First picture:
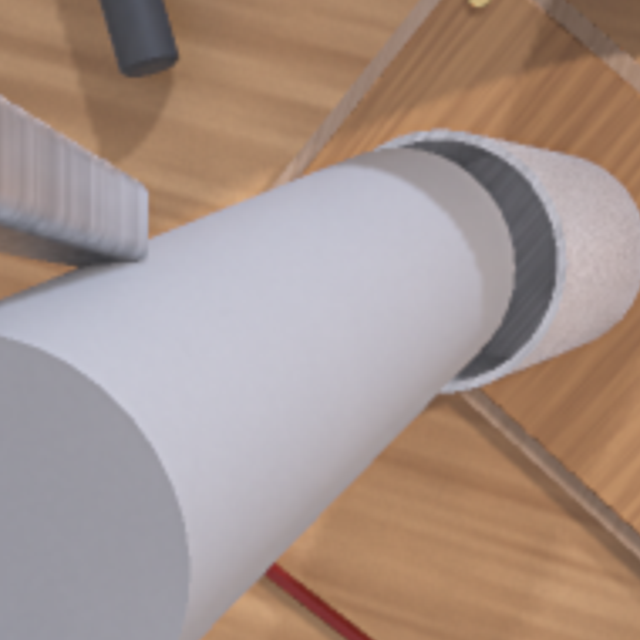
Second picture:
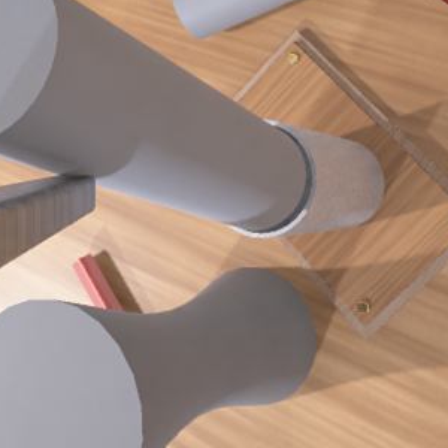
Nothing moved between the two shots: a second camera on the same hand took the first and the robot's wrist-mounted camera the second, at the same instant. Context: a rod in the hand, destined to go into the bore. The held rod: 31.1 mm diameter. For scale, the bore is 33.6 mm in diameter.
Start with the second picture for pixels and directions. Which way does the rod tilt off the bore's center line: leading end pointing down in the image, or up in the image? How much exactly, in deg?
8° down
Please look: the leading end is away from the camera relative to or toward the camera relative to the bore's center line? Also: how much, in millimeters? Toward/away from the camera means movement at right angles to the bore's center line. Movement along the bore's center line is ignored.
2.7 mm toward
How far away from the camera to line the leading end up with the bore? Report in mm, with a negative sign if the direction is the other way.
2.7
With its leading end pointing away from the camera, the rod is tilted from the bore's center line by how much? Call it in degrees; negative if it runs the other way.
0
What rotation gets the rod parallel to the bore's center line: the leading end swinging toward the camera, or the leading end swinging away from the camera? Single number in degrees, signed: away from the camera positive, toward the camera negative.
0
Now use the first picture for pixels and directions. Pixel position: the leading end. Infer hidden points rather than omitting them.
(399, 265)
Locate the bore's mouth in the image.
(437, 262)
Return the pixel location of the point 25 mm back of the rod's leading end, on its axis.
(349, 299)
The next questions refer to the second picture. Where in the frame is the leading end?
(255, 177)
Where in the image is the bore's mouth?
(259, 178)
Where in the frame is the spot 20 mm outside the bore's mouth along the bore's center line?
(233, 176)
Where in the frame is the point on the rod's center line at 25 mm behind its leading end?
(220, 161)
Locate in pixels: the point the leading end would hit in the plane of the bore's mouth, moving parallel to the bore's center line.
(268, 178)
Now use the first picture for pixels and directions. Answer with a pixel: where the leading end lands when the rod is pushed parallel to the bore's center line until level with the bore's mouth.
(418, 264)
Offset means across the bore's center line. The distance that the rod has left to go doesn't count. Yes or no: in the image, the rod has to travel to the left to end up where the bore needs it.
No
